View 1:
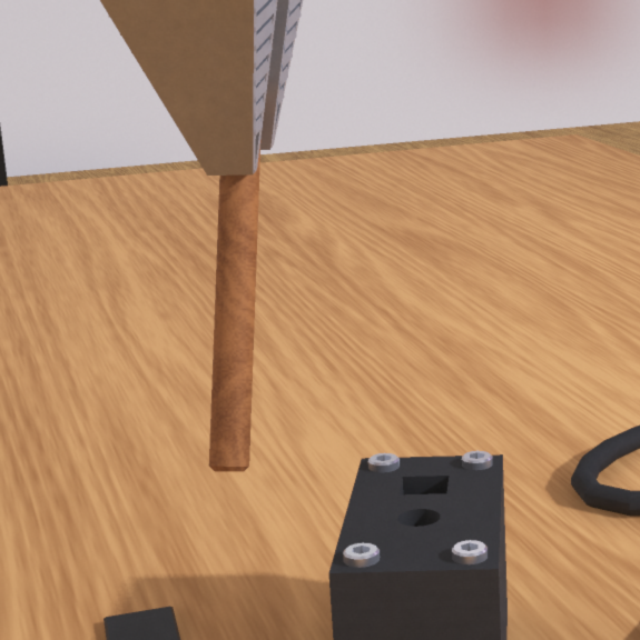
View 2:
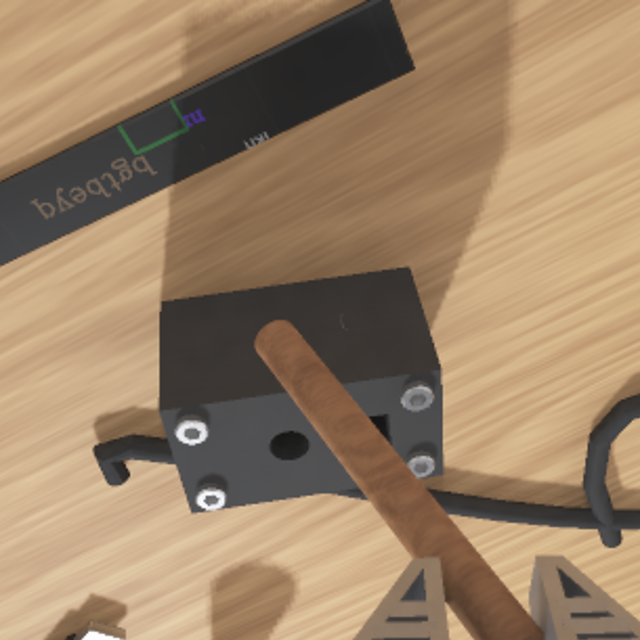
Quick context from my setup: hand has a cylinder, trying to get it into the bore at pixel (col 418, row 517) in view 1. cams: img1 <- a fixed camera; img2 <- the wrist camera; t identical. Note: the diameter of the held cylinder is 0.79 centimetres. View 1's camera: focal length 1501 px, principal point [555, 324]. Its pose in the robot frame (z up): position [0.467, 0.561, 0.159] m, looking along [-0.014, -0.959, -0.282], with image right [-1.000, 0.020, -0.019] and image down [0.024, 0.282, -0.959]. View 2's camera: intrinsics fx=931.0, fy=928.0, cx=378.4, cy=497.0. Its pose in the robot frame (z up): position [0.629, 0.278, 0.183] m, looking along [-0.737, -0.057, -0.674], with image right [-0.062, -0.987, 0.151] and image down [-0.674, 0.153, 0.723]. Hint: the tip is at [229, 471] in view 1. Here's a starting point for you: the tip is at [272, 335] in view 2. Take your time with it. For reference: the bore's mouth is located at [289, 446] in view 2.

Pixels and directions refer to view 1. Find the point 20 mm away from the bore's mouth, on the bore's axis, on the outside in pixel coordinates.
[414, 423]
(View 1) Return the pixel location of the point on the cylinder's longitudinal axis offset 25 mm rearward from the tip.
[233, 345]
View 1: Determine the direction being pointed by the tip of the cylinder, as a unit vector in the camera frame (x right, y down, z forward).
[-0.02, 1.00, -0.08]
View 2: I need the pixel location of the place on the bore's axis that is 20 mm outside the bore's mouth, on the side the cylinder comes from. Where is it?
[298, 514]
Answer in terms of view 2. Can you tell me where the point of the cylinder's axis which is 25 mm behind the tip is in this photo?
[339, 420]
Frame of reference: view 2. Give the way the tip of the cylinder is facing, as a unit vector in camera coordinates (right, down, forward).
[-0.50, -0.65, 0.58]
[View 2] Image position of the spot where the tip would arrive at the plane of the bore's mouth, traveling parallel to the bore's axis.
[268, 301]
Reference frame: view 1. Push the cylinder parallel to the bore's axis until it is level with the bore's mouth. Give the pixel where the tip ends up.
[233, 520]
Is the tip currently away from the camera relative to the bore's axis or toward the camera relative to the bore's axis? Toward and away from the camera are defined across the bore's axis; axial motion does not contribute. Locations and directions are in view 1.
away
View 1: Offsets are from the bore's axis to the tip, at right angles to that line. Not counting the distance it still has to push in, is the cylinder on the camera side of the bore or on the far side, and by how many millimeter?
On the far side, 6.7 mm.
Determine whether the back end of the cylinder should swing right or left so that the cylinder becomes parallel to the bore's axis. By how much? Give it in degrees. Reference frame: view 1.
left, 6°
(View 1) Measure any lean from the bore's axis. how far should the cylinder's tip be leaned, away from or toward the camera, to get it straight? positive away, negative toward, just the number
+20°
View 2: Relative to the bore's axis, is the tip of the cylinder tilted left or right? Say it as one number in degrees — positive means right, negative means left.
-21
